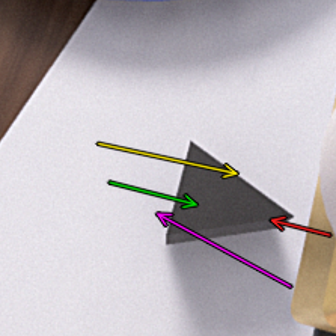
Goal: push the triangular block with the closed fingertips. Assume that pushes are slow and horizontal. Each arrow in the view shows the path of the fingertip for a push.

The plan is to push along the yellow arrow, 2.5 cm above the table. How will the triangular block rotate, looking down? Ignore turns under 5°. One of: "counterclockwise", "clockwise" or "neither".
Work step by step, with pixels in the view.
The push goes from [98, 143] to [236, 173].
In the view, it goes mostly right.
The center of mass is at [213, 204]. Projected to the push's height, it's at [215, 200].
The push's line passes above the center of mass.
Pushing right, above the center of mass, turns it clockwise.
Answer: clockwise
